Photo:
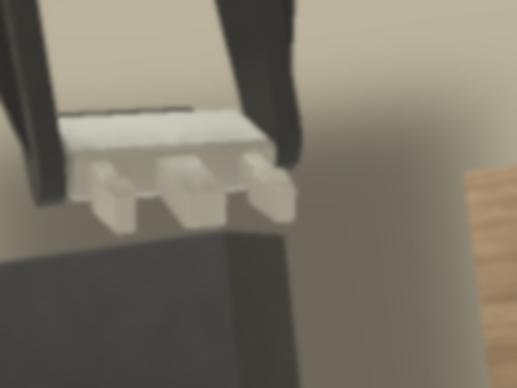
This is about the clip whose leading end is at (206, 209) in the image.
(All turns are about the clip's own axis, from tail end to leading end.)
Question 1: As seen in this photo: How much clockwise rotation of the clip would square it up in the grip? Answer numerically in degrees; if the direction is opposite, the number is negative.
-5
